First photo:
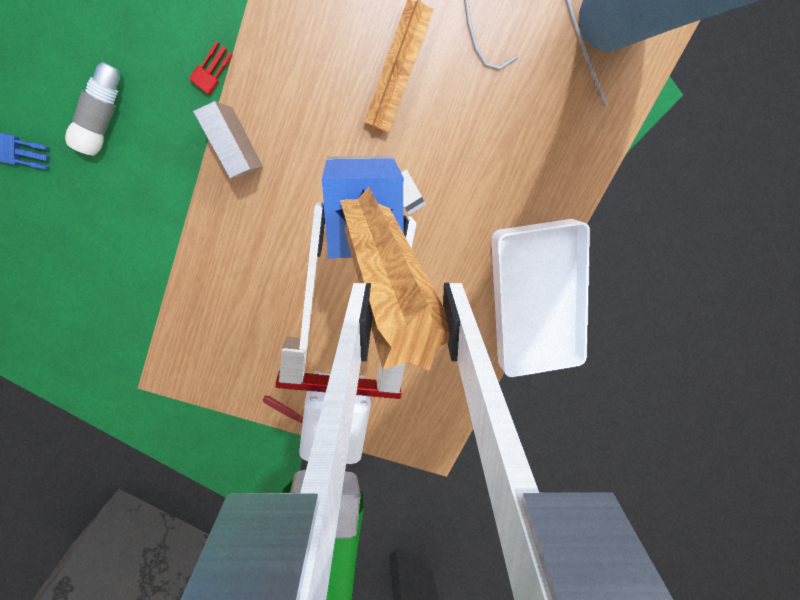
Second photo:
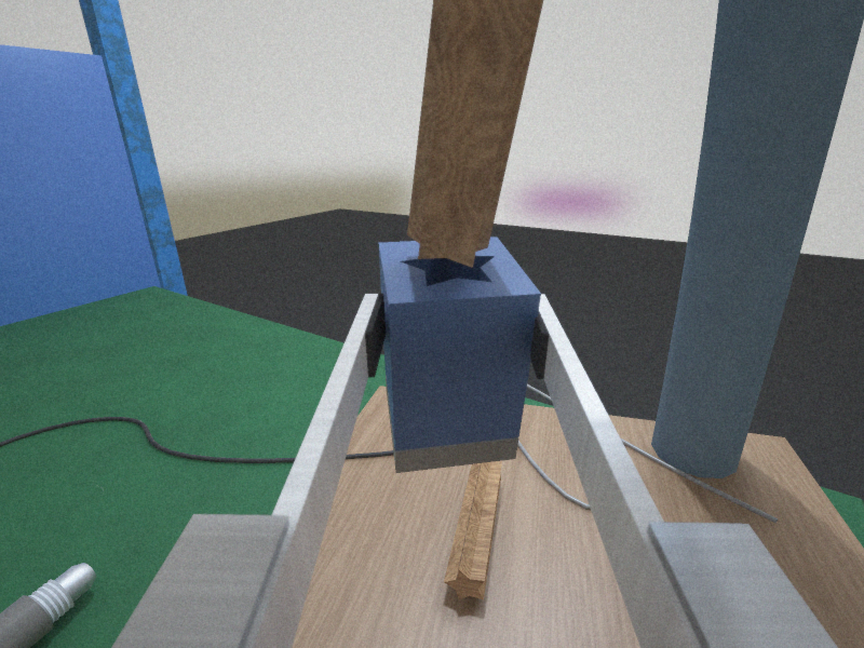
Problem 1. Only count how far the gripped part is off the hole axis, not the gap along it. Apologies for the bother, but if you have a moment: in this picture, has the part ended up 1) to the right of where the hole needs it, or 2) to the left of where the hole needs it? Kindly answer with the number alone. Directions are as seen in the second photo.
2
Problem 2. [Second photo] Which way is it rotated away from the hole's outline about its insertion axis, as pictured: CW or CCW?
CW
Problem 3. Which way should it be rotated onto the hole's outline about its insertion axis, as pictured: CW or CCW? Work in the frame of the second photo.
CCW
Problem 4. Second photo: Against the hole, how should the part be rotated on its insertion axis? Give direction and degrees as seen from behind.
Anticlockwise 13°
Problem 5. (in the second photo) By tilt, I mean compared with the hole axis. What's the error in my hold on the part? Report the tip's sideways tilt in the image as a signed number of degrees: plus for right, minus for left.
-7°
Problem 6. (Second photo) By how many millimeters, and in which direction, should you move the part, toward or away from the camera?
5.4 mm toward the camera
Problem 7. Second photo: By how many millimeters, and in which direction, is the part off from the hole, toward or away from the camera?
5.4 mm away from the camera
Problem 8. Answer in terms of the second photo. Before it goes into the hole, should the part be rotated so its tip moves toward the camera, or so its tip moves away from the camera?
It should be rotated so its tip moves toward the camera.
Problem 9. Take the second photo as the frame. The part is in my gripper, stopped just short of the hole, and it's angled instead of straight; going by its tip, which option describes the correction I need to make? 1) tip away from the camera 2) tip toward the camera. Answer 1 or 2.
2
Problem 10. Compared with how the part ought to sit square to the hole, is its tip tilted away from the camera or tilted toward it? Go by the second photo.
Away from the camera
